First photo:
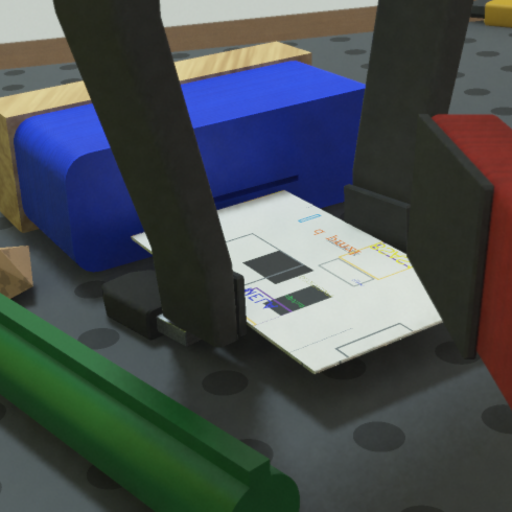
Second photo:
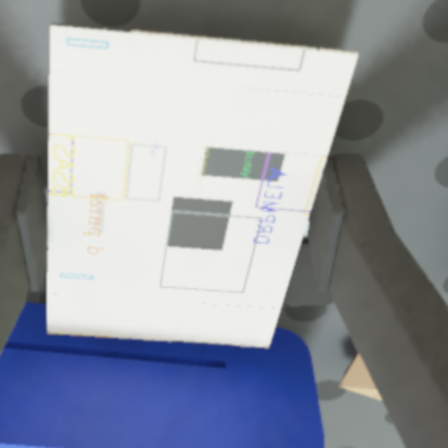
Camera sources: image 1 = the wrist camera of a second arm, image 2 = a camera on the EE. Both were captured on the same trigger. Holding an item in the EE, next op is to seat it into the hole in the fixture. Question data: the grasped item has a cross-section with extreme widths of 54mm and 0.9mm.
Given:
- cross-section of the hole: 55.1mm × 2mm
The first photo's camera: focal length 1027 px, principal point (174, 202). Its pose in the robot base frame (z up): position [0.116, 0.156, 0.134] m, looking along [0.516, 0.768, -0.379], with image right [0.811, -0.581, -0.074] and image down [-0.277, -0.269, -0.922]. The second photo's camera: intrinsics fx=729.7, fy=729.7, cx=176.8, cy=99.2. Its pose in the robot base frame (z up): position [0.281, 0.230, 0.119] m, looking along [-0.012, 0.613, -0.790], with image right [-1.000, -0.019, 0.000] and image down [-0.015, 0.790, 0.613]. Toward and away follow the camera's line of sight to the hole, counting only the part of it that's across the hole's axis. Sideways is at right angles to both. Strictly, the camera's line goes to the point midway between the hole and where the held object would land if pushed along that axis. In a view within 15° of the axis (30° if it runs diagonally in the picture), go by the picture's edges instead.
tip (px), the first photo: (210, 213)
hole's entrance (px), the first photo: (223, 197)
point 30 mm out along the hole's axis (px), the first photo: (276, 229)
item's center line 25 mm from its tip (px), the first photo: (258, 242)
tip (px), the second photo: (158, 339)
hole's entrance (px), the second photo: (116, 354)
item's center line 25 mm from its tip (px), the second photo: (169, 270)
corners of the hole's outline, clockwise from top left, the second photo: (7, 341), (223, 361), (223, 368), (6, 348)
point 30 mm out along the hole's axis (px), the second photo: (131, 278)
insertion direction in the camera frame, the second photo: [-0.16, 0.78, 0.60]
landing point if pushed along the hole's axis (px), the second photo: (154, 357)
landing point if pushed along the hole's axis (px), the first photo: (197, 205)

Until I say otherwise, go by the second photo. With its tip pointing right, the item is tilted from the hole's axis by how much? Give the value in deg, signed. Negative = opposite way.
+3

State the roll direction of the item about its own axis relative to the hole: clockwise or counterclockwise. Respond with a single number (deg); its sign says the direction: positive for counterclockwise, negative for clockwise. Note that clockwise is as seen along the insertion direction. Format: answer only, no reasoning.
0

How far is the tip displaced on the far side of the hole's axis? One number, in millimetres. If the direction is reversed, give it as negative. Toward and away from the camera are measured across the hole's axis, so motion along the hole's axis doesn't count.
+1.6

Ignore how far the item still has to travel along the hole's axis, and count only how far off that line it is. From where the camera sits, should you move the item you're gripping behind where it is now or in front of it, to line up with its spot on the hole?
In front

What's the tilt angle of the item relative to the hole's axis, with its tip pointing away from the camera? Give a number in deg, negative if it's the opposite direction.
-1

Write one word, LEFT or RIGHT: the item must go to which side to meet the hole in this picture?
LEFT
